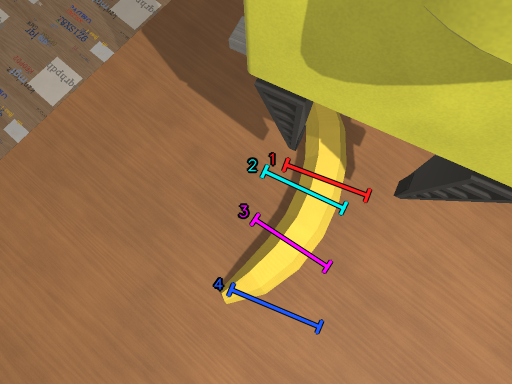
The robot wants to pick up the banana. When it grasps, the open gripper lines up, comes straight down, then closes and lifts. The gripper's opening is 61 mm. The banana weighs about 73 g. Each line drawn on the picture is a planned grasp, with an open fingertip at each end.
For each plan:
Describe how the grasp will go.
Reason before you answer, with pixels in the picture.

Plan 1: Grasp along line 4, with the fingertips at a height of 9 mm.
Open fingertips: [231, 289] and [319, 326]
Way in: a finger hits the banana at [232, 285].
Answer: A finger hits the banana on the way in.
